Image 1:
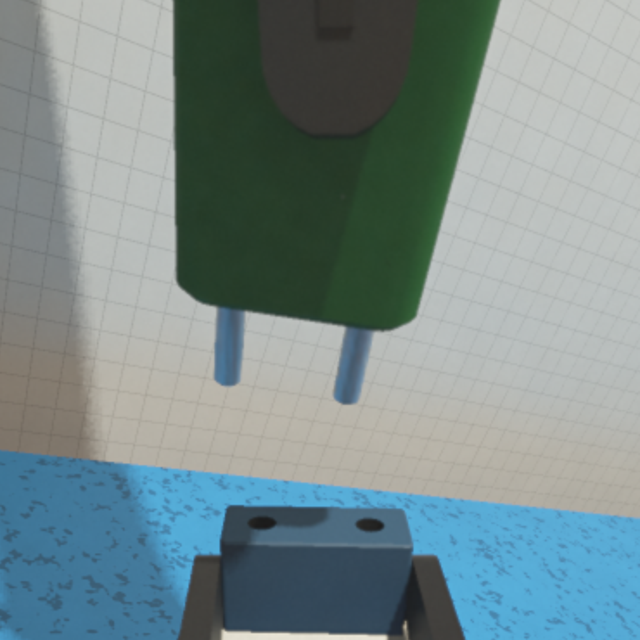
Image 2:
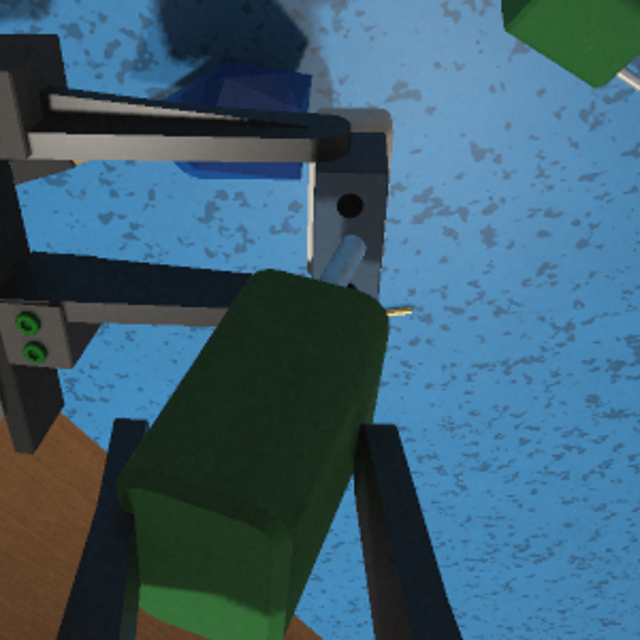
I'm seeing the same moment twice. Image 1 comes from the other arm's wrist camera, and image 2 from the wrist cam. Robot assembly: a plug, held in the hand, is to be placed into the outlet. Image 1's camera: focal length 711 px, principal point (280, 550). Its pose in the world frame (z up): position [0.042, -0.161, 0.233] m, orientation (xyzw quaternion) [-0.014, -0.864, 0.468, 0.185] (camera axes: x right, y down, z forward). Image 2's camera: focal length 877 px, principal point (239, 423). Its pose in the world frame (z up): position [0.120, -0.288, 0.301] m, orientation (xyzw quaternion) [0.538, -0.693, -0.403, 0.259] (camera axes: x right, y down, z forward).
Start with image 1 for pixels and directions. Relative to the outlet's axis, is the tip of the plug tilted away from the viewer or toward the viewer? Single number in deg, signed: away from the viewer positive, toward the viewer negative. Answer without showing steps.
17

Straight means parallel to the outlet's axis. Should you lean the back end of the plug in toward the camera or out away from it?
away

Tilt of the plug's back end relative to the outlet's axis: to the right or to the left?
right

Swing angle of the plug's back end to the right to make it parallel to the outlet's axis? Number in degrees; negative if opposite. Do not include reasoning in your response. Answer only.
-6

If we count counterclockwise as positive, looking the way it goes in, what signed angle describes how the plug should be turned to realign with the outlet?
4°

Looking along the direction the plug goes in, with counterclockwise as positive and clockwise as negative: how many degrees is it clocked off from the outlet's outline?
-4°

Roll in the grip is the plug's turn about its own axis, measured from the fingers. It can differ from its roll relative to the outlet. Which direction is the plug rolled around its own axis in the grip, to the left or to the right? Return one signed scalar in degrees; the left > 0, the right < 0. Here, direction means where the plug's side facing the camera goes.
-1

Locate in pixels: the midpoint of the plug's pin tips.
(286, 389)

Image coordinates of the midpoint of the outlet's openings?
(315, 524)

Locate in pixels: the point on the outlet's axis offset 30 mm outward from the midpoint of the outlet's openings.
(321, 354)

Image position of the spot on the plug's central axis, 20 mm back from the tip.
(301, 269)

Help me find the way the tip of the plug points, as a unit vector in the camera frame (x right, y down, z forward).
[-0.10, 0.66, 0.74]

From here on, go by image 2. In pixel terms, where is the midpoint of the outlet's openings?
(347, 250)

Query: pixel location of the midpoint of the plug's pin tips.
(347, 290)

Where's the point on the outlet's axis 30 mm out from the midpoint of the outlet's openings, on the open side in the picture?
(347, 335)

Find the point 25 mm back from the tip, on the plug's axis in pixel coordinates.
(298, 383)

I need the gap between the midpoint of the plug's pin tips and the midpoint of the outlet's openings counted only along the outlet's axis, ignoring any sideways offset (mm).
24 mm

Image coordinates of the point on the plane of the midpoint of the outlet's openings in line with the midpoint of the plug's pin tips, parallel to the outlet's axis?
(347, 225)

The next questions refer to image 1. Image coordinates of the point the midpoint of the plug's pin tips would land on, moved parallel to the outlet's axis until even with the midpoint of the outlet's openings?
(285, 524)

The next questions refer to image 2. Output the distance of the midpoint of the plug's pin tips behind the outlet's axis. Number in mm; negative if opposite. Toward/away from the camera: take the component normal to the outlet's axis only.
-5

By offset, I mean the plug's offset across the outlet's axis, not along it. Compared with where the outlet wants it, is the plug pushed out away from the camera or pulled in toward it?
Pulled in
